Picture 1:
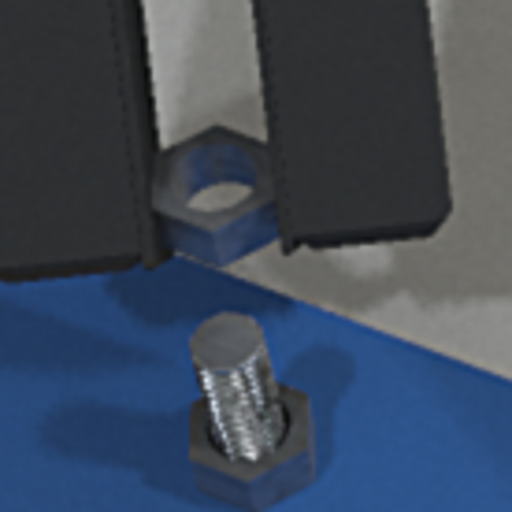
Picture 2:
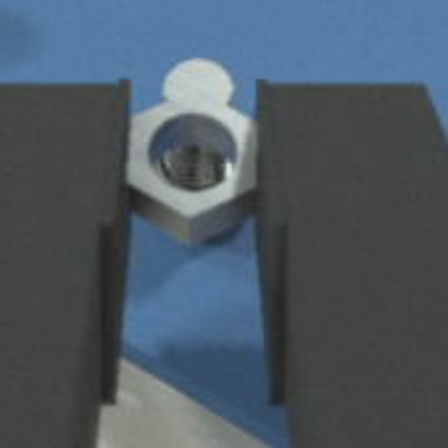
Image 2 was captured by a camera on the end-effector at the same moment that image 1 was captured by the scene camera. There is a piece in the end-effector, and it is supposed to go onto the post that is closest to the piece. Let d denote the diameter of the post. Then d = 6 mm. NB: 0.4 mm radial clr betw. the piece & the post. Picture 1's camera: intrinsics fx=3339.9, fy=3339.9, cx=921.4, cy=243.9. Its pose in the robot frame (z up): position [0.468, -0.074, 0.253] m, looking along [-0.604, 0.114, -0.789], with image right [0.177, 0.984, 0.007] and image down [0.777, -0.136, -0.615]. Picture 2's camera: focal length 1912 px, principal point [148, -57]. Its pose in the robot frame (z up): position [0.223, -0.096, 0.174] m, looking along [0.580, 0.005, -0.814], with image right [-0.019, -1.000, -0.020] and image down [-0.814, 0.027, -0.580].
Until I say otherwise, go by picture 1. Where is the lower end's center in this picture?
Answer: [224, 216]

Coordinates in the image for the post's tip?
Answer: [226, 341]

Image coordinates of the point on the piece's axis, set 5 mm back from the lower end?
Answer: [214, 177]

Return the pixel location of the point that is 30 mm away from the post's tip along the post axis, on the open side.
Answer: [160, 95]

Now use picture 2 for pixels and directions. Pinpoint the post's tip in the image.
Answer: [198, 87]

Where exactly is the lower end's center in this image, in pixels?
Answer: [192, 183]

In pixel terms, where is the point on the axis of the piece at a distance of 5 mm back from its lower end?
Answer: [192, 152]

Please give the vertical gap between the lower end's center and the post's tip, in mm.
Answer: 2.8 mm

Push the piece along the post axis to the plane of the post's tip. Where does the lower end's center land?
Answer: [192, 200]

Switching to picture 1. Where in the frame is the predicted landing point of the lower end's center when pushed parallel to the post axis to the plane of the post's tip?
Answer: [229, 238]

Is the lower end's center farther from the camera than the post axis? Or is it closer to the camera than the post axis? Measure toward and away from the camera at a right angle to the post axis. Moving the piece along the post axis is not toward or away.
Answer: farther

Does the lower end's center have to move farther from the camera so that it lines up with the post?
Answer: no
